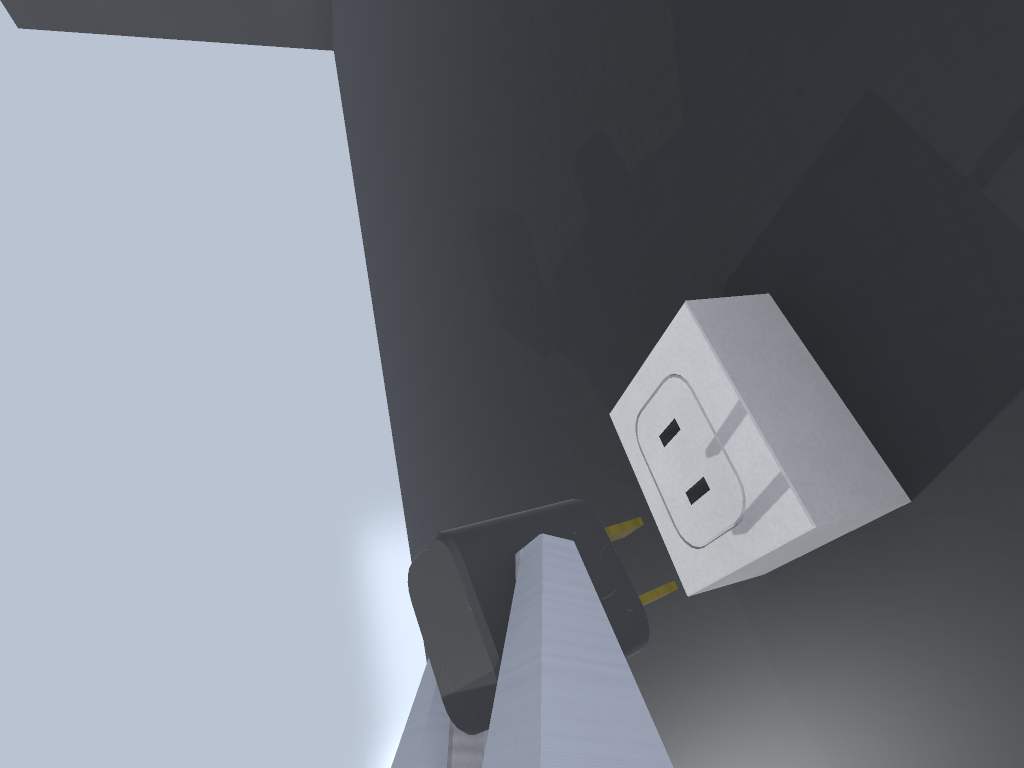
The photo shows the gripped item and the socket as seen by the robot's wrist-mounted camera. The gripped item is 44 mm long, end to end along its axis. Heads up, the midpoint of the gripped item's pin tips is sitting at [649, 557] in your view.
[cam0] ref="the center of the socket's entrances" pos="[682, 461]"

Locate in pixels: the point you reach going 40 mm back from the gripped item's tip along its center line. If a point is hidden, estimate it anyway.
[473, 623]

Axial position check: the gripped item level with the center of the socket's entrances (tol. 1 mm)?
no

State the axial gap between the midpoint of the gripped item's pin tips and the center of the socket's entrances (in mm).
9.4 mm

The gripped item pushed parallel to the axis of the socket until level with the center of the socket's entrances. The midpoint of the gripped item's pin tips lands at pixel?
[690, 546]

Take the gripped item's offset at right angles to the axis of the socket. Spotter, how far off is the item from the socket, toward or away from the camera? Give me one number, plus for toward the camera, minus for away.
-5.9 mm

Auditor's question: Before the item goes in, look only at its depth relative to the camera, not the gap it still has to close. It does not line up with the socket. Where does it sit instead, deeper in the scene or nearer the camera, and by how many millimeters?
Deeper in the scene, 5.9 mm

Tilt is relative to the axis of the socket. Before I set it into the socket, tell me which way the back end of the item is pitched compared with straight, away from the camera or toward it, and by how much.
Toward the camera by 17.9°

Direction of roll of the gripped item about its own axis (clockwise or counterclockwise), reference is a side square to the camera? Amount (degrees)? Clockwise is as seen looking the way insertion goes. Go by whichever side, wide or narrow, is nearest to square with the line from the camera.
counterclockwise, 7.0°

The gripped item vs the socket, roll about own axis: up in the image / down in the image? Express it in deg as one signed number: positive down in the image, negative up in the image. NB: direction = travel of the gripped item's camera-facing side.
0.0

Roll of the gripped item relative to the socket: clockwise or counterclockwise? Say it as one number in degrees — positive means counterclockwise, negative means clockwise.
0.0
